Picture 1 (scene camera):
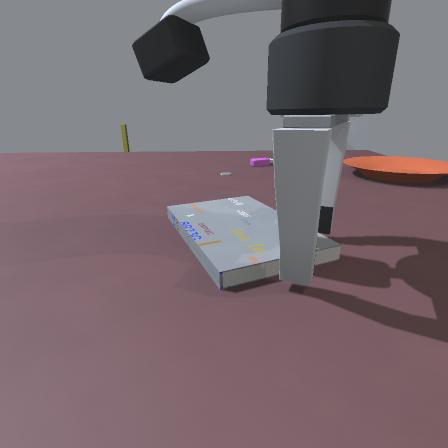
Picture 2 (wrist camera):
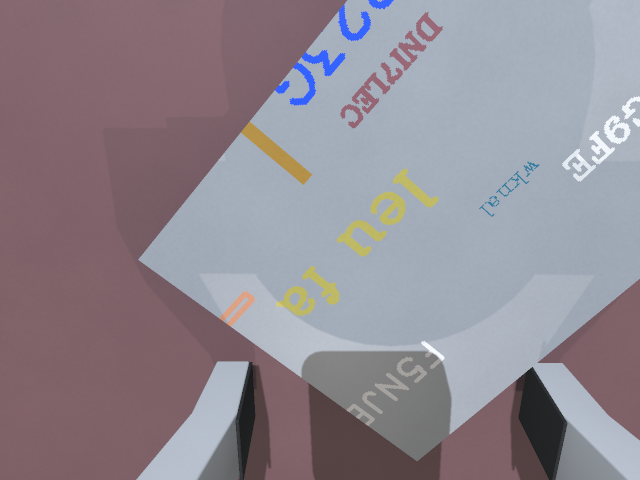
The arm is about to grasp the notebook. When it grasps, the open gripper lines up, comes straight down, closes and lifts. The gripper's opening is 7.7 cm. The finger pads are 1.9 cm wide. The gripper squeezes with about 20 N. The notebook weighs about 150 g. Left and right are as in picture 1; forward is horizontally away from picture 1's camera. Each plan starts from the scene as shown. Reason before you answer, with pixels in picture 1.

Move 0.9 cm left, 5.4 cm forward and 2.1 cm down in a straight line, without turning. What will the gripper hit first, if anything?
Path of the gripper's tip: (309, 251) to (282, 245)
Height above the table: 0.7 cm to -1.4 cm
After 1.0 cm, a finger hits the notebook at (279, 258).
Answer: The notebook

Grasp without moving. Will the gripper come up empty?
Open fingertips: (297, 275) and (318, 232)
Their height above the table: 0.7 cm
Way in: clear.
The fingers overlap it by 0.6 cm from their tips.
They meet a corner or a slope.
That's too steep for friction to hold.
Answer: Yes
